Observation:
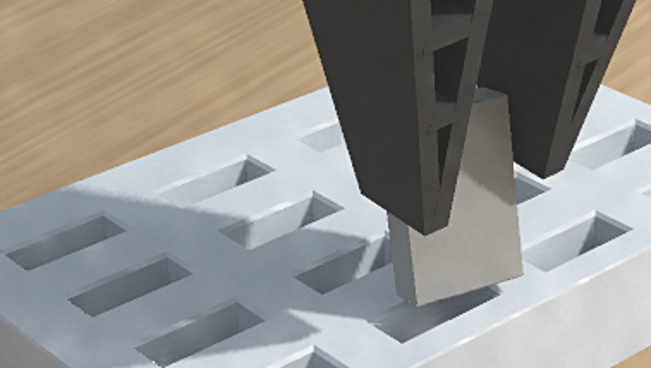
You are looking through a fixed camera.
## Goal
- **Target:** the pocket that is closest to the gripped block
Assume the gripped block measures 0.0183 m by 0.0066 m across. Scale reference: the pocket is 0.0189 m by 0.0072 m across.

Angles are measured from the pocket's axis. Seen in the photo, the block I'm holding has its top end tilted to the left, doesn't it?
Yes
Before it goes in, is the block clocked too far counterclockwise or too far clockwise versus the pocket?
clockwise
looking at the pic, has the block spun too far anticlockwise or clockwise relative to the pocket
clockwise
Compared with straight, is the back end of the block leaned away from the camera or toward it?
Away from the camera
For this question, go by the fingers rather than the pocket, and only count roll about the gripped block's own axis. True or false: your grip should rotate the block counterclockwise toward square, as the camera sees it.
True
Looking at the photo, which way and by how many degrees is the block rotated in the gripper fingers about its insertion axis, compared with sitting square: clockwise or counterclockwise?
clockwise, 12°
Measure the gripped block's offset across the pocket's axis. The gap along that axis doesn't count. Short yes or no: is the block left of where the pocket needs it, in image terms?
No
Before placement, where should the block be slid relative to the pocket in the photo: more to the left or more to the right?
It should be slid more to the left.
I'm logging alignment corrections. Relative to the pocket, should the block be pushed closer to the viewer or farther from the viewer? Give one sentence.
It should be pushed closer to the viewer.
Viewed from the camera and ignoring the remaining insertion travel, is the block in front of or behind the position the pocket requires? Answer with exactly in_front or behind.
behind
